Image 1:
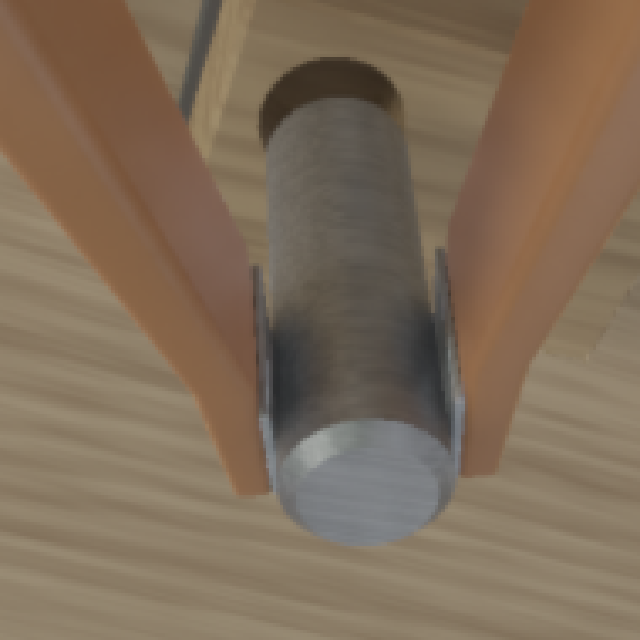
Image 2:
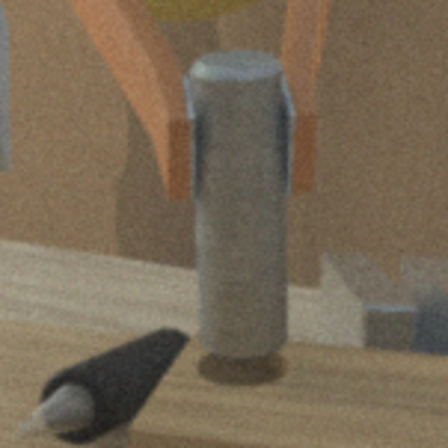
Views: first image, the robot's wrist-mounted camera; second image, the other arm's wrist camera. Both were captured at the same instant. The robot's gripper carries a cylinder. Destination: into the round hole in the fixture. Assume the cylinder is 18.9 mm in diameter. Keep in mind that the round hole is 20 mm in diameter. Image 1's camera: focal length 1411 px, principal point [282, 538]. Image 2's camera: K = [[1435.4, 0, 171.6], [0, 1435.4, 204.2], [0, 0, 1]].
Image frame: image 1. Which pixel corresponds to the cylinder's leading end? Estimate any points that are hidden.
[336, 152]
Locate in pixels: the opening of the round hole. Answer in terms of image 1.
[331, 123]
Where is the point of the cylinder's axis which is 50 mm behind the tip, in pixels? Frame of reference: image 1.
[359, 408]
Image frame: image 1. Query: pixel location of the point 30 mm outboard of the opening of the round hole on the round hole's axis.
[344, 262]
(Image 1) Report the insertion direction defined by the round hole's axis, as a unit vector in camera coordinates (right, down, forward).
[-0.03, -0.75, 0.66]
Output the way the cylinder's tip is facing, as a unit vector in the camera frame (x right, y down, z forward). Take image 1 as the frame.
[-0.03, -0.75, 0.66]
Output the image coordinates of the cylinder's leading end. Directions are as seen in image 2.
[244, 347]
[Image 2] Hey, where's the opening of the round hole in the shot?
[243, 366]
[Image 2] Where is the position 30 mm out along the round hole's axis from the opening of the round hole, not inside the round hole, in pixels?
[239, 237]
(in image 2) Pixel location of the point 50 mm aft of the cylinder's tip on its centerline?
[238, 124]
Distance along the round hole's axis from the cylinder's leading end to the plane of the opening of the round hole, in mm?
5.1 mm
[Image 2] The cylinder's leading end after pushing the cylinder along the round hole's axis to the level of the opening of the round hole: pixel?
[244, 368]
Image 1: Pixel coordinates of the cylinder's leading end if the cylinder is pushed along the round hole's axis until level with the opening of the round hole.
[334, 130]
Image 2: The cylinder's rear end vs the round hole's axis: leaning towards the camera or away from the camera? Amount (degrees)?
away, 0.6°
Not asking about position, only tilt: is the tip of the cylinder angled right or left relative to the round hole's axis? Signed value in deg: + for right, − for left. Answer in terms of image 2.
0.0
